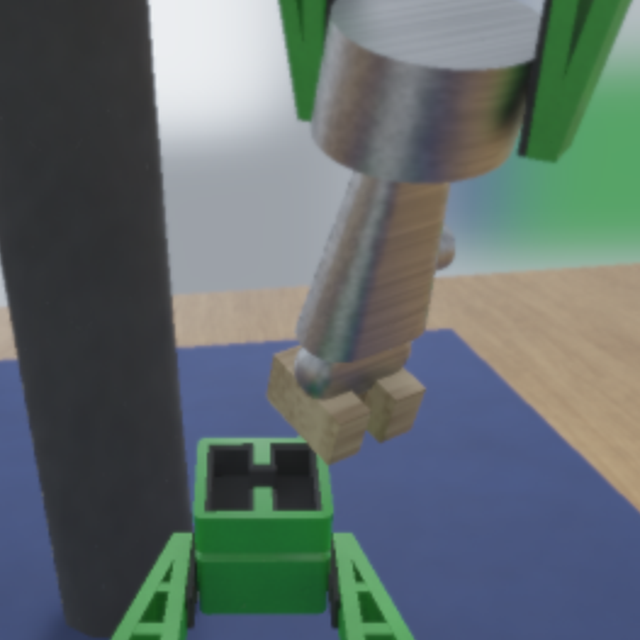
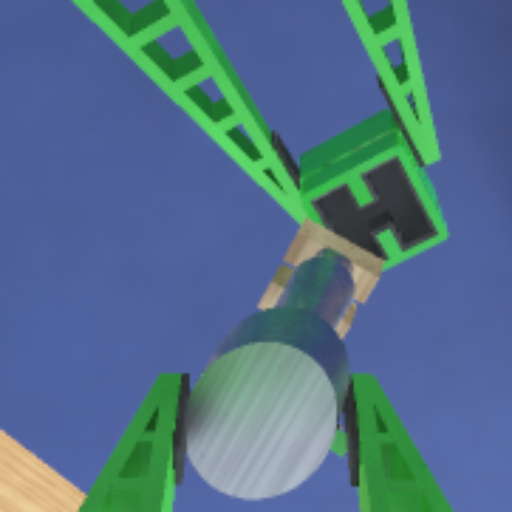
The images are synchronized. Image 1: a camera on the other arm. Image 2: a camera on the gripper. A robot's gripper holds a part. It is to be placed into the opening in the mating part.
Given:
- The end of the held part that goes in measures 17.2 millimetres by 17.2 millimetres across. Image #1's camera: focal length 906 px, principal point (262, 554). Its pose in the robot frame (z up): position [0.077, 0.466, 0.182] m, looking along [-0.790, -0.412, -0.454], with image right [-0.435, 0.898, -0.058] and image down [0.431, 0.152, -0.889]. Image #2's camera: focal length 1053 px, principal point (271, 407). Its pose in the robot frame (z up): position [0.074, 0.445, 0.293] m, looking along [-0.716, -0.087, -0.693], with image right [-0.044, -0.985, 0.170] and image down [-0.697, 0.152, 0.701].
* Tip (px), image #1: (337, 416)
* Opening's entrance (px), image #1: (262, 475)
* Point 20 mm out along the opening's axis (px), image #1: (262, 372)
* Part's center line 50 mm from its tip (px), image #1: (419, 114)
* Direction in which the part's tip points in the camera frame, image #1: [-0.13, 0.61, 0.78]
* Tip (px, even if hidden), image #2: (325, 274)
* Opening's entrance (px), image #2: (374, 217)
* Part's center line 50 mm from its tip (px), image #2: (273, 391)
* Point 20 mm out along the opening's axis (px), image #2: (383, 262)
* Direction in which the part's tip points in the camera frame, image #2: [0.20, -0.47, 0.86]
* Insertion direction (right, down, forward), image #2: [0.01, -0.56, 0.83]
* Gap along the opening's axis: 11.1 mm
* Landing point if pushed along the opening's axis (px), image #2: (323, 249)
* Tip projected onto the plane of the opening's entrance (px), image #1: (333, 471)
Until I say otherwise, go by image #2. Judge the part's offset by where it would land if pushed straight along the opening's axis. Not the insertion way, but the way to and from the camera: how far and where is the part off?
5.3 mm too far from the camera
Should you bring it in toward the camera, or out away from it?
In toward the camera
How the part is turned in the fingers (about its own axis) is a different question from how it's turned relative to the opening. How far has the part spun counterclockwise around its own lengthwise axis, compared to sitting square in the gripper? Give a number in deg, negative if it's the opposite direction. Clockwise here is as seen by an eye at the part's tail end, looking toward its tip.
-26
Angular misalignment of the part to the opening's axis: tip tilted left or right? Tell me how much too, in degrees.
Right, 10°
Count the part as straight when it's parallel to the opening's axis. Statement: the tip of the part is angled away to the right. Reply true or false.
true
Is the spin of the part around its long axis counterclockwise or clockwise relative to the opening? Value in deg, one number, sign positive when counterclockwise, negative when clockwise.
34
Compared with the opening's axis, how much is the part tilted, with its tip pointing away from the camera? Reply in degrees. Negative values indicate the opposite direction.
7
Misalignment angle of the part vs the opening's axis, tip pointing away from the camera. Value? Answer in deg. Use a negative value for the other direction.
7
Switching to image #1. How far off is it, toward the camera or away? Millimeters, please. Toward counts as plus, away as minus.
-1.8 mm
